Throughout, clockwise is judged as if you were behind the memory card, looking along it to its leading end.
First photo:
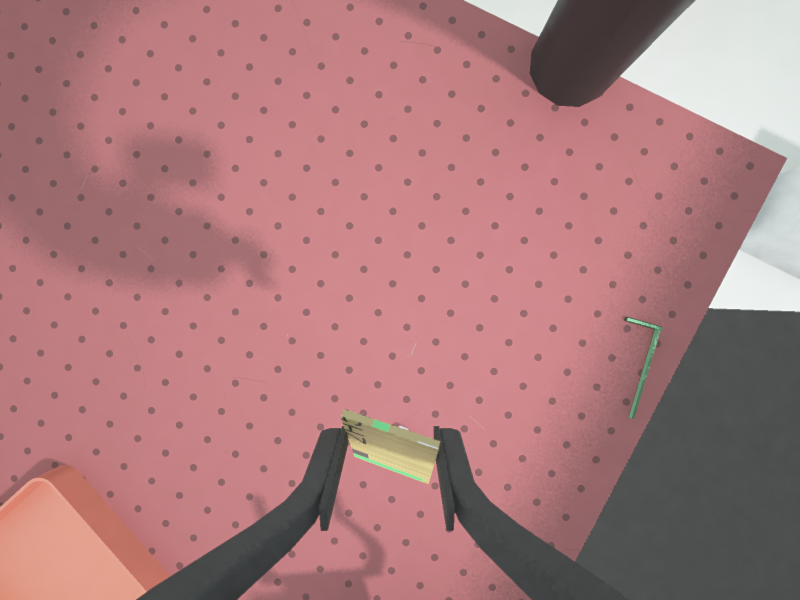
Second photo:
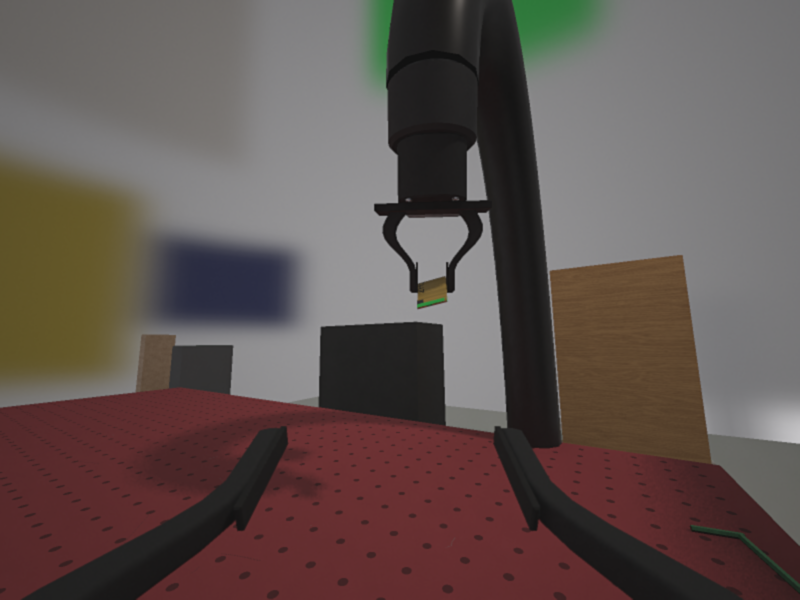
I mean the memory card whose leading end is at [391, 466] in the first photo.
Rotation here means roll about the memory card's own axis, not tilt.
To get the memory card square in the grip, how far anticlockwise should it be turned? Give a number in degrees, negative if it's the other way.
18
